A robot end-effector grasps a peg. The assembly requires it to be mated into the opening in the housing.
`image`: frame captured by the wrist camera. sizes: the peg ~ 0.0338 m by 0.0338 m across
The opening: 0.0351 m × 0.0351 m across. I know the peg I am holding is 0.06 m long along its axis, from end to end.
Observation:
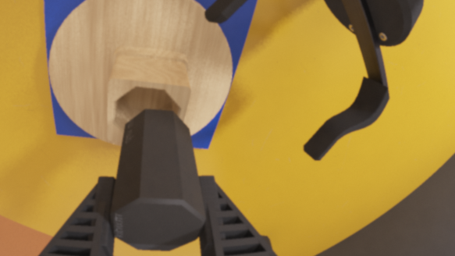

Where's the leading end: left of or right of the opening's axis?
Right
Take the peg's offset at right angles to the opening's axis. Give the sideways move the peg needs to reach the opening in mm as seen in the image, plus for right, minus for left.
-6 mm
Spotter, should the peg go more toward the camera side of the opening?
Yes
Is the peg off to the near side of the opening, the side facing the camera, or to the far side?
far
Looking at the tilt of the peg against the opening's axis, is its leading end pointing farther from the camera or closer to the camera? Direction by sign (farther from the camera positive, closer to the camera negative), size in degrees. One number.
5.9
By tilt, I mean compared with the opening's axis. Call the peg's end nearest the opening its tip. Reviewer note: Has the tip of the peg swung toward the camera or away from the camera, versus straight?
The tip has swung 5.9° away from the camera.
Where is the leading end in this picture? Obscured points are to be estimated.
[156, 135]
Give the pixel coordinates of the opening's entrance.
[146, 116]
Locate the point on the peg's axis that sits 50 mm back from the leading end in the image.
[156, 210]
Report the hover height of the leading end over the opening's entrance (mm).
11 mm
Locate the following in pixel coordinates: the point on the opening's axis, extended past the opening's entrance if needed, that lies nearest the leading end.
[145, 128]
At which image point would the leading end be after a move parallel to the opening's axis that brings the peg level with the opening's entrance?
[156, 123]
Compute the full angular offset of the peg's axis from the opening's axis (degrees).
5.9 degrees
